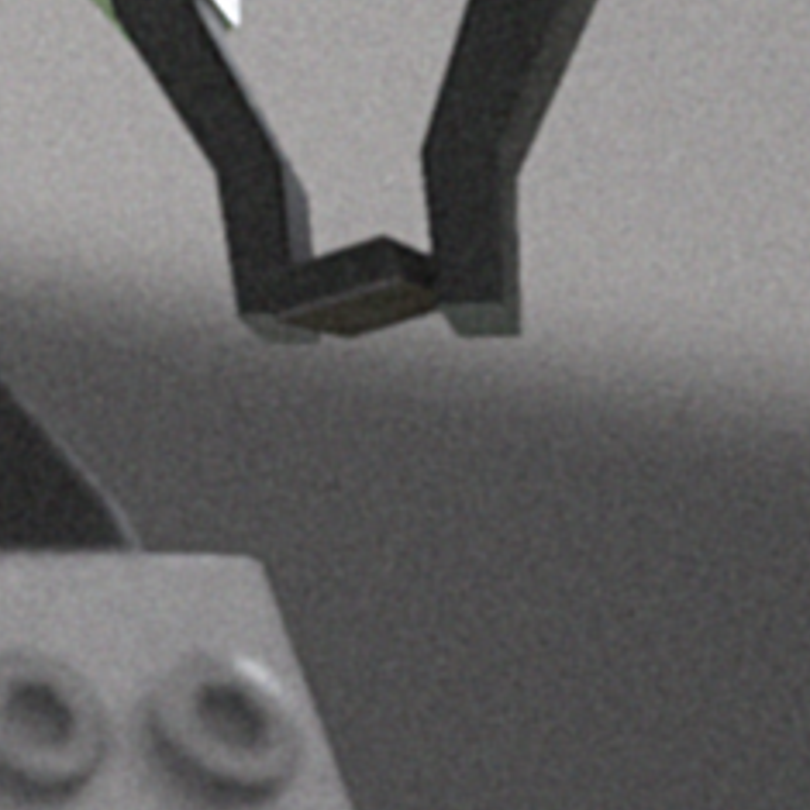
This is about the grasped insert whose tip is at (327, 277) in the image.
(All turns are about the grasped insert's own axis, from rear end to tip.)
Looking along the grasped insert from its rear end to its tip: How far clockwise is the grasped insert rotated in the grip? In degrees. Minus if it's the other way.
+15
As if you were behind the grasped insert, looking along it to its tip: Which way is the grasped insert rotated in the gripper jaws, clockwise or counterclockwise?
clockwise
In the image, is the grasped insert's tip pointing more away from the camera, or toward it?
toward
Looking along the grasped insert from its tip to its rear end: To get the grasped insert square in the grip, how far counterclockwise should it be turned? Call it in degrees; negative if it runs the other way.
-15
